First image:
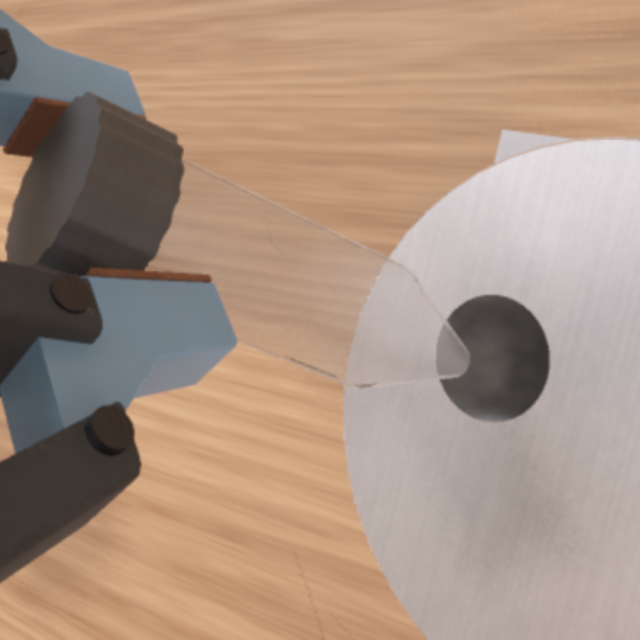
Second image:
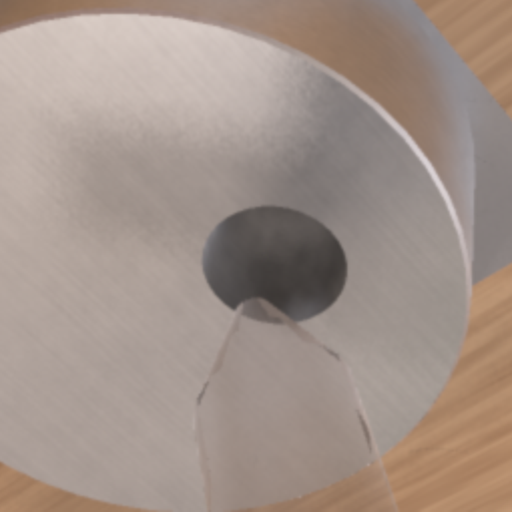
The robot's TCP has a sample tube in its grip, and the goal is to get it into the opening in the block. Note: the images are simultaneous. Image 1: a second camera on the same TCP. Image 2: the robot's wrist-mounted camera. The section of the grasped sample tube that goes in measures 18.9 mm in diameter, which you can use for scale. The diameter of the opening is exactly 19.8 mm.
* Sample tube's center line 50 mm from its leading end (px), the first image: (181, 239)
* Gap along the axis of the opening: 9.7 mm
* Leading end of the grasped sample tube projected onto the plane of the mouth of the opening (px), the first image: (494, 364)
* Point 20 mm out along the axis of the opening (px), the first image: (411, 353)
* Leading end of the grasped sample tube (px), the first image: (457, 361)
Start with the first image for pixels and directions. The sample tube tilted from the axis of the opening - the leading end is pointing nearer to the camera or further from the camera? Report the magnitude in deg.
Nearer, 11.6°
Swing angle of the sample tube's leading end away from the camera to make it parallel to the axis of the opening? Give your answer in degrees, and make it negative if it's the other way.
11.6
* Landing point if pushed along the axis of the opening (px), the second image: (266, 266)
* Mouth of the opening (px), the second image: (274, 266)
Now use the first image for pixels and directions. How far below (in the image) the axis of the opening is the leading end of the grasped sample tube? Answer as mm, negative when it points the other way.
0.9
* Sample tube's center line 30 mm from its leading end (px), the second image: (297, 491)
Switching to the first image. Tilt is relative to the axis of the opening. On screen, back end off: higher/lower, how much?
Higher, 15.7°
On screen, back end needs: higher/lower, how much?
Lower, 15.7°
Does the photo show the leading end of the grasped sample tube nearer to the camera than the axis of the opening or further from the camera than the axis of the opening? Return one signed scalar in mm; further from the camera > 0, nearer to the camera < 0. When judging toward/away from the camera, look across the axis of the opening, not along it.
-0.7
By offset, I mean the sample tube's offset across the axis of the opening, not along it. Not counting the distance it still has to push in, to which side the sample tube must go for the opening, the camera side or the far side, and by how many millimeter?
To the far side, 0.7 mm.
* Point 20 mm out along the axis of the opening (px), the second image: (246, 368)
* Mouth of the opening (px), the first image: (490, 357)
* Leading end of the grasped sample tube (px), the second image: (253, 312)
